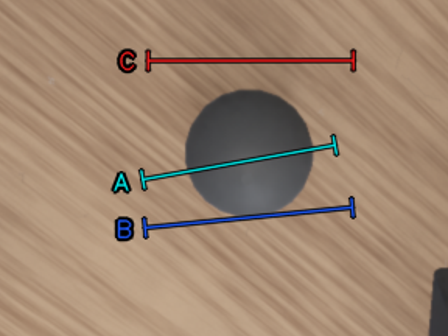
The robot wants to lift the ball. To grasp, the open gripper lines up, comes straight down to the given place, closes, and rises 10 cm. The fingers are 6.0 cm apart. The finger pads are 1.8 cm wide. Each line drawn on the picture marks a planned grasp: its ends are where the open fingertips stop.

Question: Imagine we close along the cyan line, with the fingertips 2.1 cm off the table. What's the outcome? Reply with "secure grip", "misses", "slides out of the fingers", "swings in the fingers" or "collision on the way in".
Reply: secure grip
